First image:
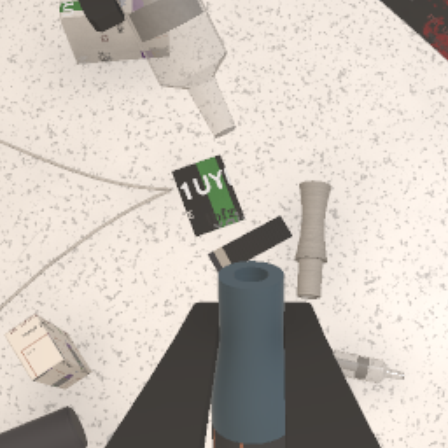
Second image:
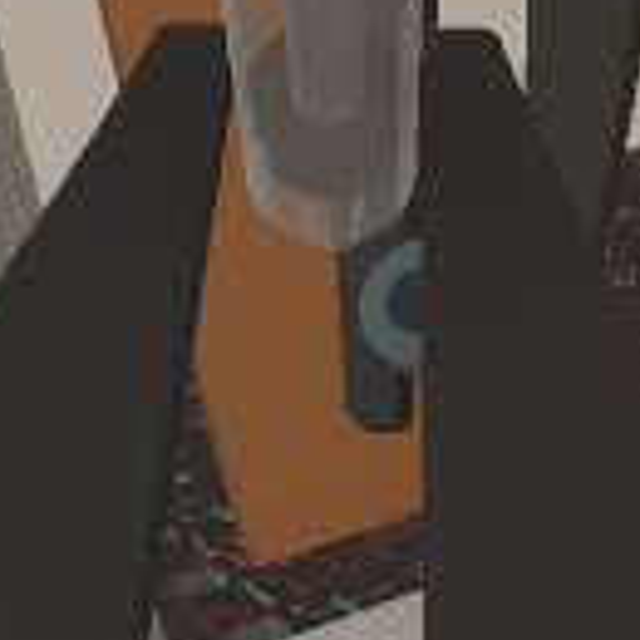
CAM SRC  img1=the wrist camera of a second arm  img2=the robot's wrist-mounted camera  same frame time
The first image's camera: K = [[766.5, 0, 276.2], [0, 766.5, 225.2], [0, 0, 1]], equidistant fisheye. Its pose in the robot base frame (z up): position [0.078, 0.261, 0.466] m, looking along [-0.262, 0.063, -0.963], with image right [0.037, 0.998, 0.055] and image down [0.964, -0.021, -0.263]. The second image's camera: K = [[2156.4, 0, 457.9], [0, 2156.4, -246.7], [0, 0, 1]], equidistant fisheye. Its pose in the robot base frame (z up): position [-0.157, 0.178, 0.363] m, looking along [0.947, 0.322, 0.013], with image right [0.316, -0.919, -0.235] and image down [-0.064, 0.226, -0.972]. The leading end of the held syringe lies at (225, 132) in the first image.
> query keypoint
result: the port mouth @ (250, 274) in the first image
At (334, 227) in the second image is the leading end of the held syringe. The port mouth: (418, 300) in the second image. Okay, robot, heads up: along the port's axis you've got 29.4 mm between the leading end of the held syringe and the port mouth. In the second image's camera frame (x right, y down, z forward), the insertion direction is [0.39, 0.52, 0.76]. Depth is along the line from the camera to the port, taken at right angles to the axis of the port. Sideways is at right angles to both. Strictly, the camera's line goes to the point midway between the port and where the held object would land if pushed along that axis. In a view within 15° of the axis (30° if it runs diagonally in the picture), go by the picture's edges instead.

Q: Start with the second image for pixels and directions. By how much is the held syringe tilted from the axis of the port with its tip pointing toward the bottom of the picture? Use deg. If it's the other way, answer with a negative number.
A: 16.0
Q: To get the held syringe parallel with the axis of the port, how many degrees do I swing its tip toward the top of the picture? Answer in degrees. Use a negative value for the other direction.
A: 16.0
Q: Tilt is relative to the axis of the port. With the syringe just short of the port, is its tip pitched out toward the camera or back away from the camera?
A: Back away from the camera
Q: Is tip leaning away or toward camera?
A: away
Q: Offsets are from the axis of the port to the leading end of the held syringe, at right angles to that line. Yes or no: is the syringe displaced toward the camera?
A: Yes
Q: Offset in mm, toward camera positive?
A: 6 mm
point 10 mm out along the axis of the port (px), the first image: (250, 229)
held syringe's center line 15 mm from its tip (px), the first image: (191, 64)
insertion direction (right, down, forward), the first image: [0.00, 0.93, 0.36]
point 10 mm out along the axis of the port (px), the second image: (378, 268)
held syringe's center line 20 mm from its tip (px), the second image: (329, 139)
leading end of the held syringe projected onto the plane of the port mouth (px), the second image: (460, 326)
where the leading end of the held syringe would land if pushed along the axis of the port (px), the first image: (228, 267)
